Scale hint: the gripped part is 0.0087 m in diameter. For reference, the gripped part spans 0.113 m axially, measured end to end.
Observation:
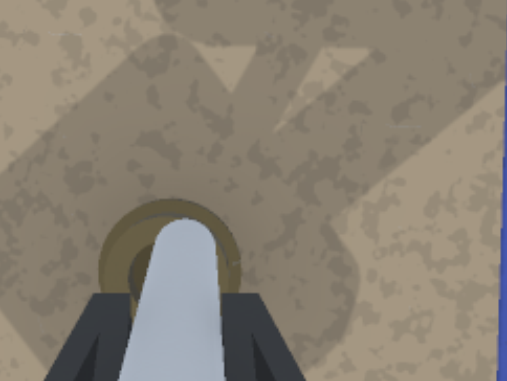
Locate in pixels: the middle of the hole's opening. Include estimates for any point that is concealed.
[166, 278]
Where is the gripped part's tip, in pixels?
[185, 249]
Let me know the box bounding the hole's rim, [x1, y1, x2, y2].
[128, 241, 204, 316]
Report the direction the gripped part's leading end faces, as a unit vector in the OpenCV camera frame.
[0.01, -0.08, 1.00]
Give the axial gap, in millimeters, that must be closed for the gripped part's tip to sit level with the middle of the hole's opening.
Hard to tell when looking along the axis: about 9 to 31 mm. A look from the side would help.
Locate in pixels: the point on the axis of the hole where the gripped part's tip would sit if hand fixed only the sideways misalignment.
[161, 288]
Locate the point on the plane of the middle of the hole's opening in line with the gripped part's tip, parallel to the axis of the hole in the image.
[188, 242]
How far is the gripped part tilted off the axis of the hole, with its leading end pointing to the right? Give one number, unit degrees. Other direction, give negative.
-1
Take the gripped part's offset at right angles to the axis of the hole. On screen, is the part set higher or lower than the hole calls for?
higher
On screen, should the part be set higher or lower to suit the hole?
lower
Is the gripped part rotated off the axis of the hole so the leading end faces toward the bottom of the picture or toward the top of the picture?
Up
